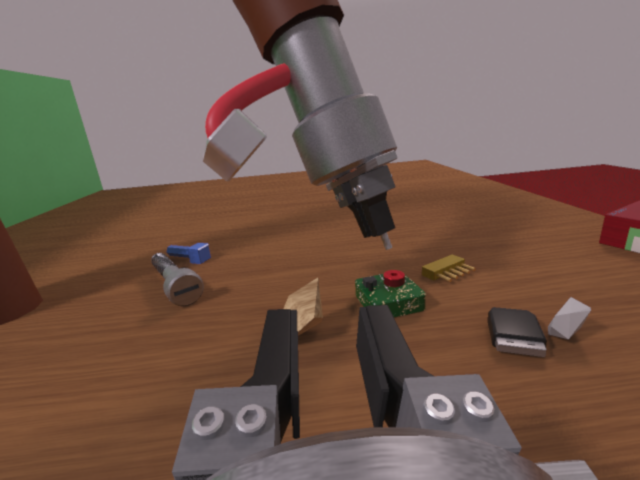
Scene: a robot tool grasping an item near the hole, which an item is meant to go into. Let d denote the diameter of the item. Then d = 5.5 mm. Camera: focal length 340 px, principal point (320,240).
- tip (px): (389,248)
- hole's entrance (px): (393,274)
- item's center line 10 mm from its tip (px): (384,236)
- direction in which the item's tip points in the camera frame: [0.38, 0.92, 0.09]
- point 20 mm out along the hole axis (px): (393,251)
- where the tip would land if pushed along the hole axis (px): (389,275)
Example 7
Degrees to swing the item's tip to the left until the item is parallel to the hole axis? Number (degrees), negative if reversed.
20.0
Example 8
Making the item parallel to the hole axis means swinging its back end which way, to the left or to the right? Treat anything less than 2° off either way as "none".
right
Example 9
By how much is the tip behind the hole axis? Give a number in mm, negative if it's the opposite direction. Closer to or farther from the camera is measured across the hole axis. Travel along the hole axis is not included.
-2.6
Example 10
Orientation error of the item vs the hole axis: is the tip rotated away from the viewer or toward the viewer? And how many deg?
Can't tell exactly from this view: somewhere between 28.0° toward and 10.0° away. A closer look or another angle would help.
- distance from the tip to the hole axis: 4.5 mm
